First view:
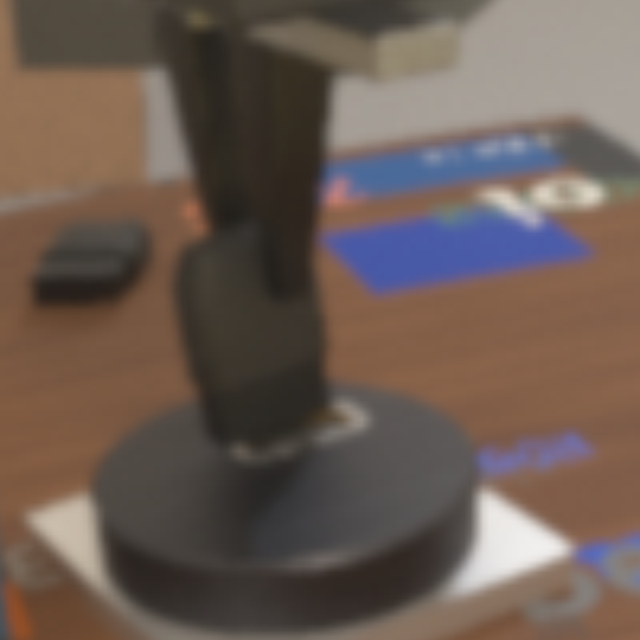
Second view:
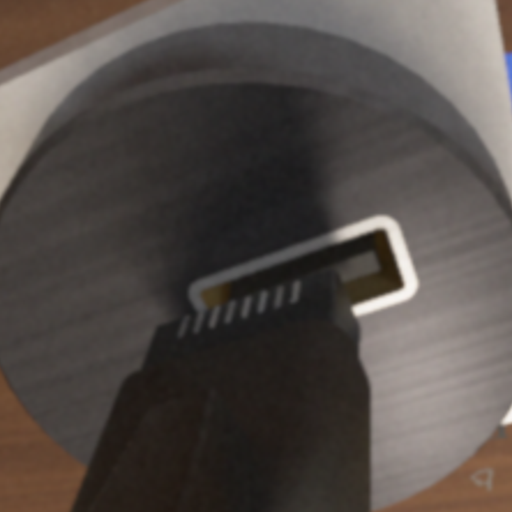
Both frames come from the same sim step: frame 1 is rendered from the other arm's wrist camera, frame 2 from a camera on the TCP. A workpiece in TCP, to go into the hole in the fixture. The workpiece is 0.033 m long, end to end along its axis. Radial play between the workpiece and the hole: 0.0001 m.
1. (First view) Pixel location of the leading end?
(269, 423)
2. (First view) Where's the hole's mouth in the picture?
(297, 431)
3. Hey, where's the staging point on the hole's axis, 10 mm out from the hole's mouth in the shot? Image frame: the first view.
(292, 376)
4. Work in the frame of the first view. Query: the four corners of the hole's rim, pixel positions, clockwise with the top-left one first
(231, 441), (338, 405), (363, 421), (254, 458)
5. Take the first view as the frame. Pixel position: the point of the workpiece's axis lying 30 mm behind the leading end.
(240, 251)
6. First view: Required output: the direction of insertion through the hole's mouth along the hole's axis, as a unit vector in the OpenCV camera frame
[0.03, 0.81, 0.59]
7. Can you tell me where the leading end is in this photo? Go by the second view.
(257, 327)
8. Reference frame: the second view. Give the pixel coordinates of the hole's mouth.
(302, 290)
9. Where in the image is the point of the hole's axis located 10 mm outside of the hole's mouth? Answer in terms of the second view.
(302, 350)
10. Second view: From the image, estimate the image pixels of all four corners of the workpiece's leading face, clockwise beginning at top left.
(153, 325), (336, 266), (362, 329), (189, 380)
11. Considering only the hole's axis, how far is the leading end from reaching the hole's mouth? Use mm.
3.3 mm
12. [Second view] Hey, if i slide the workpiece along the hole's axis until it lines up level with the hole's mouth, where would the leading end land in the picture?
(259, 308)
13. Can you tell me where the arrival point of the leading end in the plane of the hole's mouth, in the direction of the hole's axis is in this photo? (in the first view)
(271, 441)
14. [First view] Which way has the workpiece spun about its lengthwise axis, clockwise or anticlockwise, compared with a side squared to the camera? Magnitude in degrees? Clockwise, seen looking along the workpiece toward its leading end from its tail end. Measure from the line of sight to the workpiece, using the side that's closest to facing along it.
Anticlockwise, 25.5 degrees
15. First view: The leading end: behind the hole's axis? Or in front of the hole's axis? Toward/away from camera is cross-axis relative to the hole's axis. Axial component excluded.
In front
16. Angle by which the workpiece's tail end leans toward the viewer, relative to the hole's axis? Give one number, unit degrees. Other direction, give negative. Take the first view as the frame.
-2.3
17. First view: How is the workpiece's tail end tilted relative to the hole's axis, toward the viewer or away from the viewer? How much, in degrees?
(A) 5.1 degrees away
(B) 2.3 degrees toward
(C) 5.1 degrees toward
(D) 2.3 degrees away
D
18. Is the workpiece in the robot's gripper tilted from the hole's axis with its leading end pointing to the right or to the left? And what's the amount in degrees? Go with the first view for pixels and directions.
Right, 4.3 degrees
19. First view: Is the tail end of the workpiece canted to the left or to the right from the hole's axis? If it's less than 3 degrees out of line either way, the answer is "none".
Left
